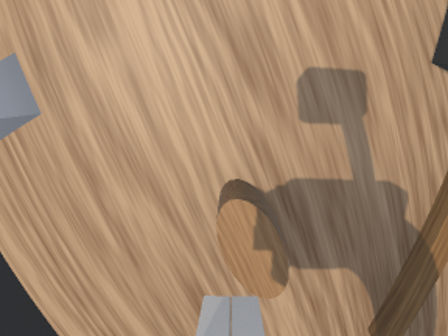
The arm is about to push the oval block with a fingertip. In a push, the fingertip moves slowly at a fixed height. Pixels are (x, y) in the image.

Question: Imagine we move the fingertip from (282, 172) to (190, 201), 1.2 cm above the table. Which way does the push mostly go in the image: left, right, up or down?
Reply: left

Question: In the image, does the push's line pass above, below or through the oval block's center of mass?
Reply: Above it

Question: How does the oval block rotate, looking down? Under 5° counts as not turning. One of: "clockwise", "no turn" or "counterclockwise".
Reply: counterclockwise
